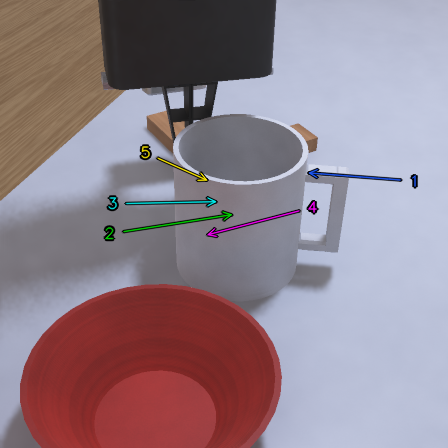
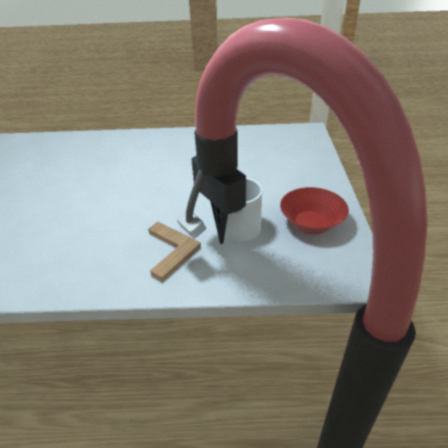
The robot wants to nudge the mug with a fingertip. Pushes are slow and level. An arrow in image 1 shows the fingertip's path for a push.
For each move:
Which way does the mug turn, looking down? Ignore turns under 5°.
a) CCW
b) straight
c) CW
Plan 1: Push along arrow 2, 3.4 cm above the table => c
